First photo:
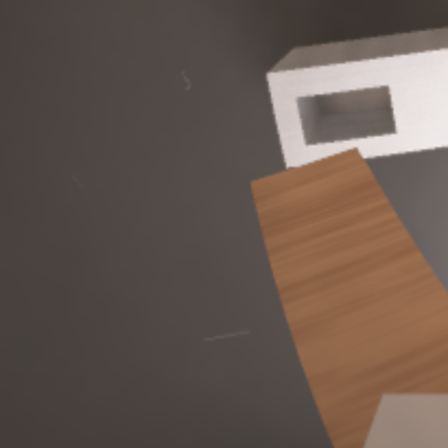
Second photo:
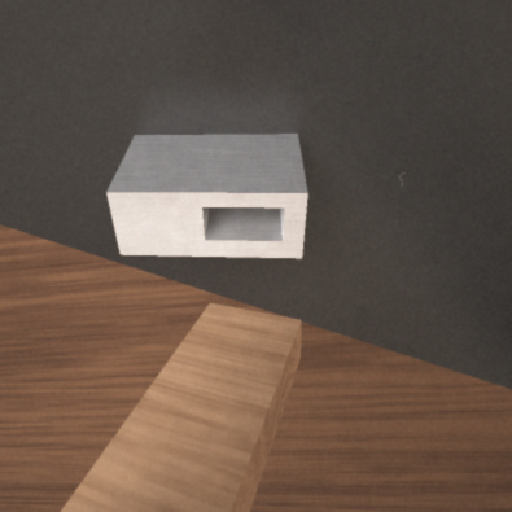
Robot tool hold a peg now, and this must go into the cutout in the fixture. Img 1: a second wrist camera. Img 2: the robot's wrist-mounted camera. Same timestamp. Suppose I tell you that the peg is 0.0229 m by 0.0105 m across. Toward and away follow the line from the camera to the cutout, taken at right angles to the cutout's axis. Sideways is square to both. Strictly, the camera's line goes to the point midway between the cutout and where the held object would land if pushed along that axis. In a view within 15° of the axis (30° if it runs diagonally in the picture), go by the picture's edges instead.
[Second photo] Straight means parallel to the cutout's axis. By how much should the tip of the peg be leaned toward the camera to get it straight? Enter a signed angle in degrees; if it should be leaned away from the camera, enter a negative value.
13°
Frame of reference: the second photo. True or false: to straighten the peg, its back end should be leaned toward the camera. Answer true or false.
false
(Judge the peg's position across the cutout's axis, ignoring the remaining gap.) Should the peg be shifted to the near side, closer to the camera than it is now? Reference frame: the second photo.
No
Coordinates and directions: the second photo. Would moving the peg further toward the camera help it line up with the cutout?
No
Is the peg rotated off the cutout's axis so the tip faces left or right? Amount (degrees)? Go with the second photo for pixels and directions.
right, 18°
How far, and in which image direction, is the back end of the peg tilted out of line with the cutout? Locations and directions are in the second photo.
18° to the left
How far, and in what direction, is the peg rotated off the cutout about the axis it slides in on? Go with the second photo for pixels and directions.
4 degrees counterclockwise
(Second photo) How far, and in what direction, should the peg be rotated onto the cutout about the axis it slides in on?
4 degrees clockwise
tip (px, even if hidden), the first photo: x=310, y=184
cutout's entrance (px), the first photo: x=346, y=116
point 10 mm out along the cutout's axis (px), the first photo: x=342, y=127
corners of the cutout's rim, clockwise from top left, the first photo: x=295, y=97, x=389, y=84, x=397, y=133, x=305, y=145
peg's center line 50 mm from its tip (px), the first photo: x=395, y=369
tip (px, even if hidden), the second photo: x=255, y=327
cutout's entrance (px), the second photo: x=243, y=224
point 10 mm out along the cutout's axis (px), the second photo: x=242, y=244
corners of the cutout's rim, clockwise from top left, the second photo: x=202, y=207, x=284, y=207, x=282, y=241, x=204, y=240
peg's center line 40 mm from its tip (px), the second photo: x=183, y=468
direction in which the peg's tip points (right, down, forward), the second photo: [0.39, -0.35, 0.85]
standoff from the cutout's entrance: 42.8 mm
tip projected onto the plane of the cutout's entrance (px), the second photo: x=255, y=221
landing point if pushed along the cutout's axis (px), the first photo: x=333, y=122
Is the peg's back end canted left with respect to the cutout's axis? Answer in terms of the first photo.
no
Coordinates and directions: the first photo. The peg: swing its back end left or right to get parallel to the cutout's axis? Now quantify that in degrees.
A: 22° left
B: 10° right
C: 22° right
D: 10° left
A
